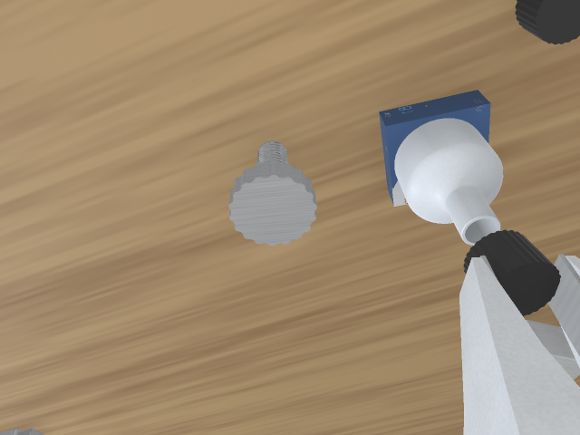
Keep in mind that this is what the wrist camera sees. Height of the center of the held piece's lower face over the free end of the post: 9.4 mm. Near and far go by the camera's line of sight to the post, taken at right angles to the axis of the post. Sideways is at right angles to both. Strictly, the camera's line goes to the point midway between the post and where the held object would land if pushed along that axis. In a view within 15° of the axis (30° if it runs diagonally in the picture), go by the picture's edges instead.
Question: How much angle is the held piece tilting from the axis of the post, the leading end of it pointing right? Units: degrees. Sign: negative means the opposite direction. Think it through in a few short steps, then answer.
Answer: Leading end at (495,257)
10 mm back along its center line: (515,280)
If it were straight, that would be at (510,283)
The difference has a component of 5.5 px right
At about 4.04 px/mm, that's 5.5 / 4.04 = 1.4 mm
Its back end leans asin(1.4 / 10) = 8° that way, so its leading end points left
=> -8
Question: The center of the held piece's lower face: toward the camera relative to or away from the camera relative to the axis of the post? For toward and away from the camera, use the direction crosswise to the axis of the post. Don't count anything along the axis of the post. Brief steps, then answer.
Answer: Leading end at (495,257), post at (481,231)
Gap along the axis ≈ 9.4 mm
Pushed straight on, it lands at (483,236)
Its miss has a component of 5.4 px away from the camera
Scale that way ≈ 2.39 px/mm
Offset = 5.4 / 2.39 = 2.3 mm
=> Away
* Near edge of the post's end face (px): (474,219)
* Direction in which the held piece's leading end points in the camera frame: [-0.13, -0.52, 0.84]
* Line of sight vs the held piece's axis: 48°
